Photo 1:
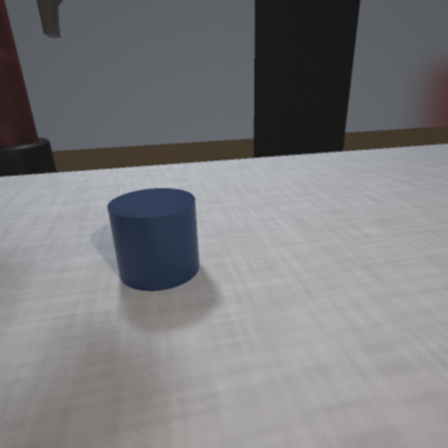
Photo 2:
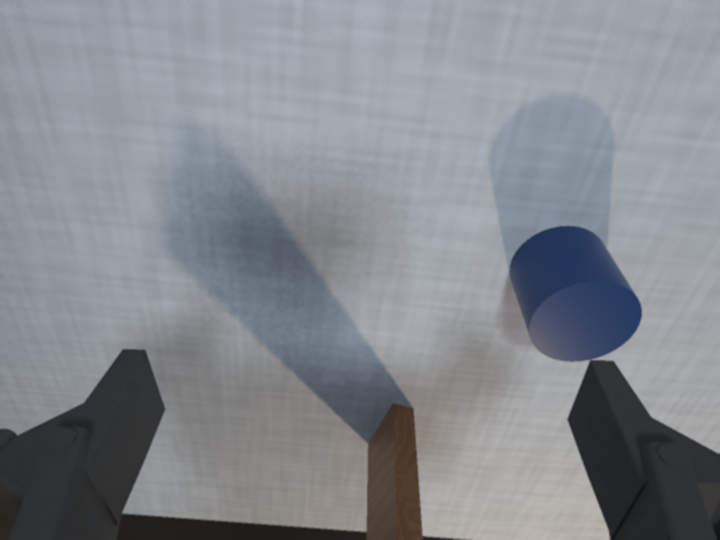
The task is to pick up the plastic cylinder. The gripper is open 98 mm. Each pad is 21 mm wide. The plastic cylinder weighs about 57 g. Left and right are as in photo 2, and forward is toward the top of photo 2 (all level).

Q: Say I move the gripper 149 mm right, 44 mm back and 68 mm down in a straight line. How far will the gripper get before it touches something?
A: All the way
